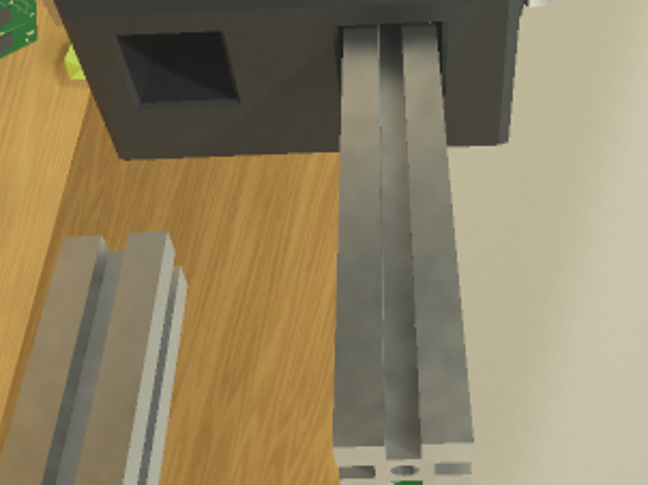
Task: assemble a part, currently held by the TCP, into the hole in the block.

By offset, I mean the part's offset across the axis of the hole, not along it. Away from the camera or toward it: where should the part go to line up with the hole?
Toward it
